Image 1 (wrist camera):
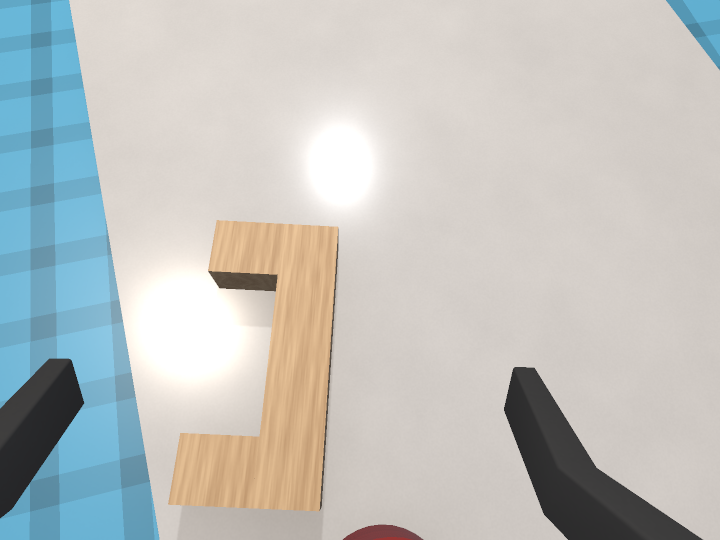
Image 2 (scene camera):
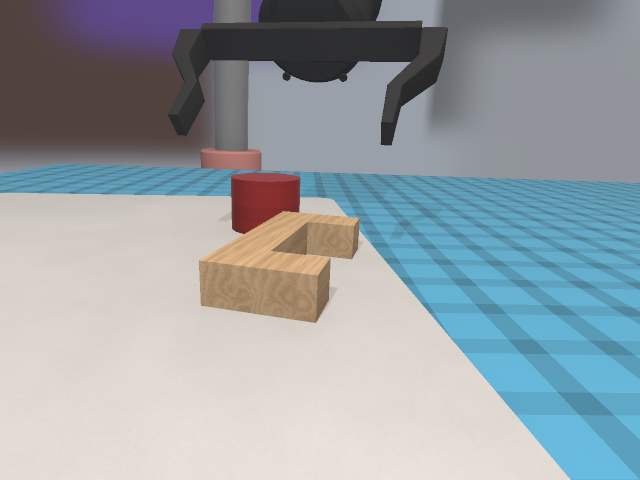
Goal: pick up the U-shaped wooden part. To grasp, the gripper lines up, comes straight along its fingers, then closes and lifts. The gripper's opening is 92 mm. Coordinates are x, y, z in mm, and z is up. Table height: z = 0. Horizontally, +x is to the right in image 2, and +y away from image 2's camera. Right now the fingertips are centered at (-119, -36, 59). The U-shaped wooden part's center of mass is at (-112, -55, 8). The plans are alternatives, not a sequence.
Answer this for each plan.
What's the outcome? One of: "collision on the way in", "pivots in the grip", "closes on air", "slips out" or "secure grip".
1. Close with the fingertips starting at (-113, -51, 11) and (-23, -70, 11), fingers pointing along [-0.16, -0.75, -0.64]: collision on the way in
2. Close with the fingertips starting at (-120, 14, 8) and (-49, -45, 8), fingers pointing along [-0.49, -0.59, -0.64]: collision on the way in
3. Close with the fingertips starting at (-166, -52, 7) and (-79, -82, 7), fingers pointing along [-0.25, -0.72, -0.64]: secure grip
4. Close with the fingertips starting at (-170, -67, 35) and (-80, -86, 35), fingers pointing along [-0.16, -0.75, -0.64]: closes on air
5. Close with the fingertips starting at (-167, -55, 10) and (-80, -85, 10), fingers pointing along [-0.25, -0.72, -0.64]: secure grip
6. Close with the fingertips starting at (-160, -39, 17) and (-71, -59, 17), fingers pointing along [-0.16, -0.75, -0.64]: secure grip
